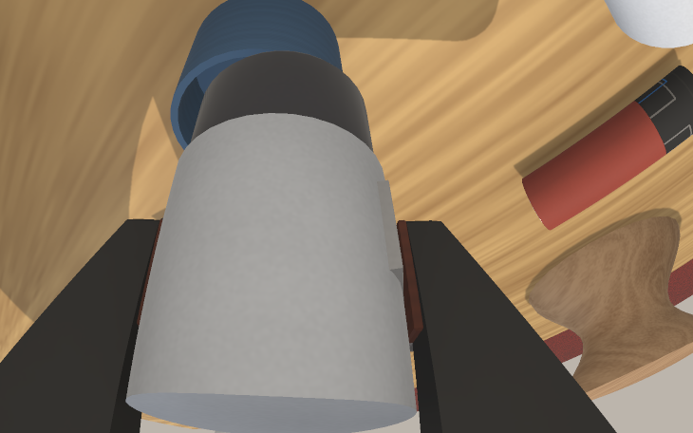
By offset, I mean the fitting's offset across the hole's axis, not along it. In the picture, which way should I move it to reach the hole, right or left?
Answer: left
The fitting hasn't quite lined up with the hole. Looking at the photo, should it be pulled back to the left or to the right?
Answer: It should be pulled back to the left.
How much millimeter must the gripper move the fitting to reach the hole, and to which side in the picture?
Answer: 5 mm to the left
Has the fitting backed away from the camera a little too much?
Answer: No
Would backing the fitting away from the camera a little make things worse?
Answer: No
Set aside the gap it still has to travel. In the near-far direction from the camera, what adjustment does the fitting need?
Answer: Move it farther from the camera.
